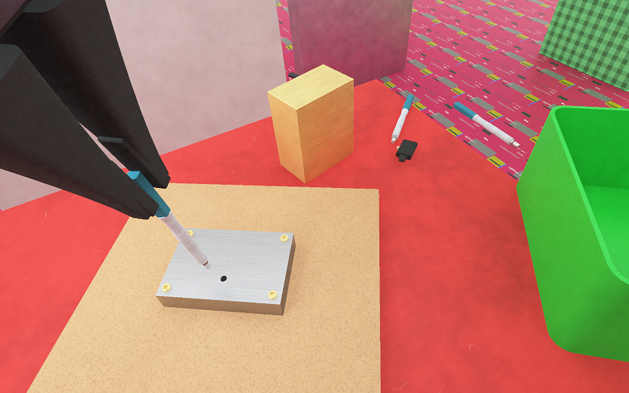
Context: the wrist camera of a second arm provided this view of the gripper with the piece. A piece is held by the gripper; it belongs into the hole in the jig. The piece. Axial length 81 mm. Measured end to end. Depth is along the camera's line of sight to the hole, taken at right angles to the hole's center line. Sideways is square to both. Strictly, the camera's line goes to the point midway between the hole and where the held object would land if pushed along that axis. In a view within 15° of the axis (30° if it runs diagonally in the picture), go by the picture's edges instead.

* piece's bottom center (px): [208, 266]
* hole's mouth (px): [223, 278]
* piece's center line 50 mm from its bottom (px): [167, 217]
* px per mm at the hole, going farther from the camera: 1.3
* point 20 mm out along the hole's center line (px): [215, 260]
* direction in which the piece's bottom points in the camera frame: [0.21, 0.64, 0.74]
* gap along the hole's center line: 16 mm
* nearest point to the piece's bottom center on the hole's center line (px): [217, 264]
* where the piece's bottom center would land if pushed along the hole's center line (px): [215, 280]
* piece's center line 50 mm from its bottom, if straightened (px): [181, 212]
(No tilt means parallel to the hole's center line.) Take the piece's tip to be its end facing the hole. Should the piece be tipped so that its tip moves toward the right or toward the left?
Its tip should move toward the left.
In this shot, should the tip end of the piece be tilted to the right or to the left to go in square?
It should be tilted to the left.
